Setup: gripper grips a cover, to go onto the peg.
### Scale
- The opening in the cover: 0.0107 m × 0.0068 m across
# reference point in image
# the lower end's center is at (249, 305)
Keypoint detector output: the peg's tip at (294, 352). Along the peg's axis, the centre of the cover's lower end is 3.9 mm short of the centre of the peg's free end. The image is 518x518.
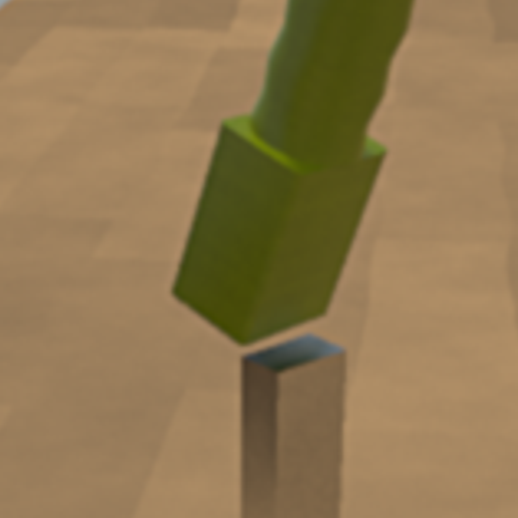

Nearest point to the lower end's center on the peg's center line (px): (295, 318)
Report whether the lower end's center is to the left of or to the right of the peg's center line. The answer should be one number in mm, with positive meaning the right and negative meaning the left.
-5.0
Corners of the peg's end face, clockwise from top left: (241, 355), (309, 333), (346, 349), (278, 373)
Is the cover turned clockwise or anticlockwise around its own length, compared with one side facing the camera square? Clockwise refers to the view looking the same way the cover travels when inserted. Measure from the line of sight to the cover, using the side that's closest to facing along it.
Clockwise
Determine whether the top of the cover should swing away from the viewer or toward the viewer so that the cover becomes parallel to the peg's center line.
Away
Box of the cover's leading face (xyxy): [166, 264, 328, 350]
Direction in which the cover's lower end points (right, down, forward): [-0.28, 0.76, 0.59]
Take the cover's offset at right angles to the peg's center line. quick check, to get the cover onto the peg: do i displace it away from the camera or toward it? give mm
toward the camera, 3.6 mm
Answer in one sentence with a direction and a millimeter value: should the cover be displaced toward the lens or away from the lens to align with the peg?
It should be displaced 3.6 mm toward the lens.
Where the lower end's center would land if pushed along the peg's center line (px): (249, 338)
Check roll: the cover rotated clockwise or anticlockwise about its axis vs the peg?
Anticlockwise
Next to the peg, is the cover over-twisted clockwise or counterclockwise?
counterclockwise
